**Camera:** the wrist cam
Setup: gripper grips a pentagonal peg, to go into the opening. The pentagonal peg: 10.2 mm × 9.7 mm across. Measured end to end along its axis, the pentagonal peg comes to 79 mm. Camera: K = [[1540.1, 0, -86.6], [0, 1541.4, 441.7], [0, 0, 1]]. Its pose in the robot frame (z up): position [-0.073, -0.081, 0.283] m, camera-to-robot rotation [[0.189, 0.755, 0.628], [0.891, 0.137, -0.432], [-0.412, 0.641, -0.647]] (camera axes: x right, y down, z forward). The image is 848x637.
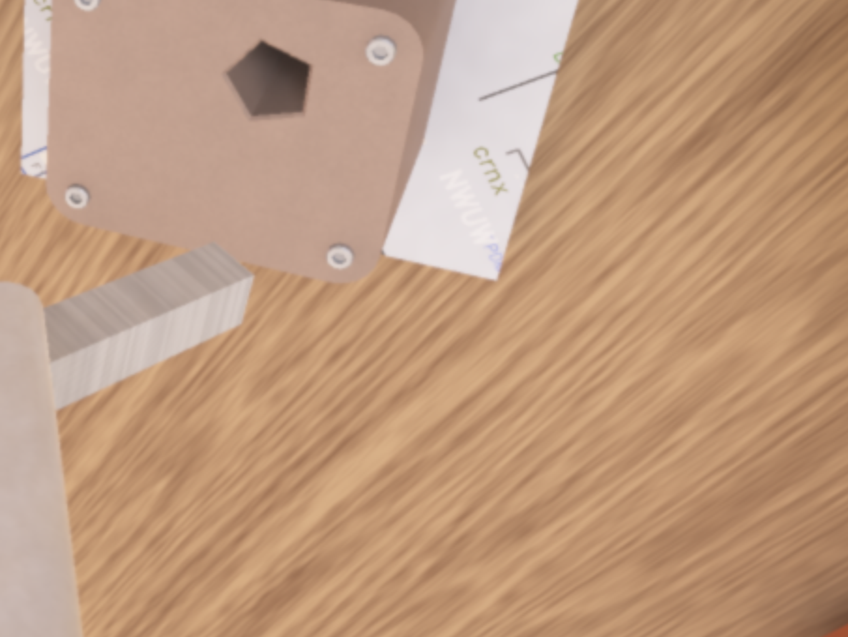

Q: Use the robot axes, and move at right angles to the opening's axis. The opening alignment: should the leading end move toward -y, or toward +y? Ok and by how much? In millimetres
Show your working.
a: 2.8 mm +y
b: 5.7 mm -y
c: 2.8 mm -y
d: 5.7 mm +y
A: Move to the right ≈ -5.8 mm, along [0.44, 0.90, 0.00]
Move away from the viewer ≈ 1.2 mm, along [0.90, -0.44, 0.00]
y: -5.8 × 0.9 + 1.2 × -0.44 = -5.7 mm
=> b
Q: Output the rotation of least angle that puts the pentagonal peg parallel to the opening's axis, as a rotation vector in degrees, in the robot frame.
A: [-15, 20, 0]
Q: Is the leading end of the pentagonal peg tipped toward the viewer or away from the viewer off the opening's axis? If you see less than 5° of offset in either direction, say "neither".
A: Away
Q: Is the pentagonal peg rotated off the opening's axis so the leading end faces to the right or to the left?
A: Right
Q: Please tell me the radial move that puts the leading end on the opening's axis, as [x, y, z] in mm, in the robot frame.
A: [-1.5, -5.8, 0.0]
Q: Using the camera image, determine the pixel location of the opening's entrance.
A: [269, 83]
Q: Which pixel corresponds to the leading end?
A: [216, 286]
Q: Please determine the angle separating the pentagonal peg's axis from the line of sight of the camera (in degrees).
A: 34°
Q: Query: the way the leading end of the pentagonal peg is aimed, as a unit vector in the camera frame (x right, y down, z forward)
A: [0.67, -0.30, 0.68]
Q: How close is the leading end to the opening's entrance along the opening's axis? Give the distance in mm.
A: 46.0 mm
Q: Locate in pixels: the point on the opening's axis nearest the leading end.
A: [168, 271]
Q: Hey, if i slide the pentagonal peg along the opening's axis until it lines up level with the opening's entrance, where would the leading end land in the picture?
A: [311, 94]
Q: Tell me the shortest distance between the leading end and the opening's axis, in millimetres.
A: 6.0 mm
